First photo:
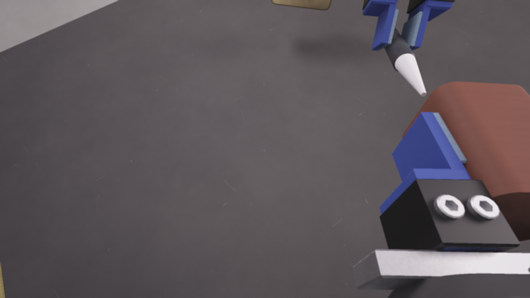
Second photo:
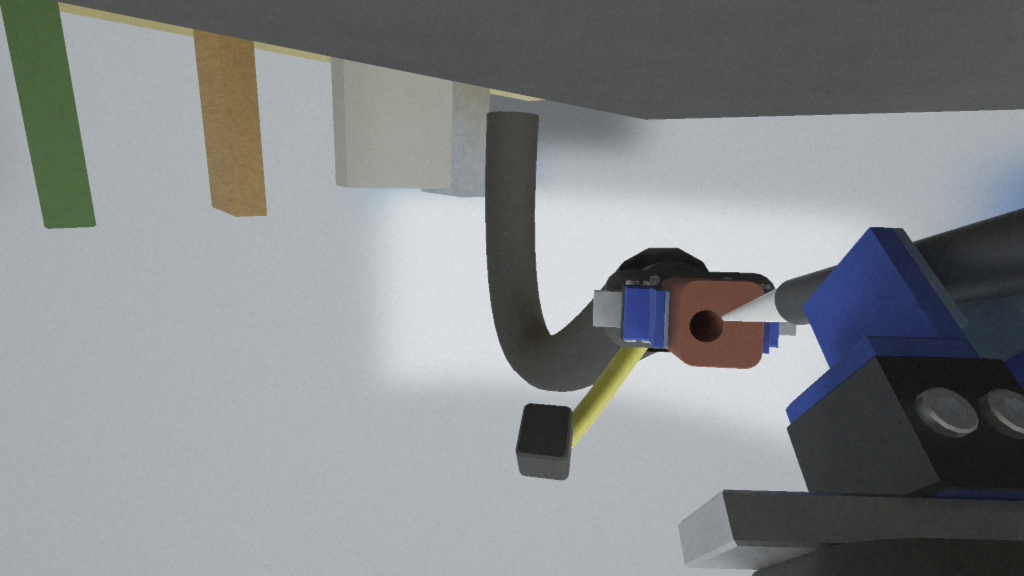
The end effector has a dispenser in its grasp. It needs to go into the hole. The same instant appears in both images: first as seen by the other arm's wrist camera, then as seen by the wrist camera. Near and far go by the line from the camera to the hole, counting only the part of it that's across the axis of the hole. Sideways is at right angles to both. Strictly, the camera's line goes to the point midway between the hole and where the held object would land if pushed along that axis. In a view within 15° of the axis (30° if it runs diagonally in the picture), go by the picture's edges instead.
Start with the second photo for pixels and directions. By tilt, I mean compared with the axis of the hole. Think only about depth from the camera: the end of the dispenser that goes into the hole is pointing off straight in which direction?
Toward the camera
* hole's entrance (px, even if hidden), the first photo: (442, 113)
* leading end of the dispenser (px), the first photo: (423, 94)
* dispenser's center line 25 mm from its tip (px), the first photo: (410, 72)
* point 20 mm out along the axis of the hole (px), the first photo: (425, 82)
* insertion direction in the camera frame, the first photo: [-0.09, 0.79, -0.61]
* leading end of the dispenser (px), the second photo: (725, 317)
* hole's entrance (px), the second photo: (706, 326)
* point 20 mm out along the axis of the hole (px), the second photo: (723, 333)
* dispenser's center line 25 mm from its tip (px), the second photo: (765, 308)
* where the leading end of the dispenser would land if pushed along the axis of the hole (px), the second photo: (709, 313)
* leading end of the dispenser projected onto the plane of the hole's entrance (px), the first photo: (437, 122)
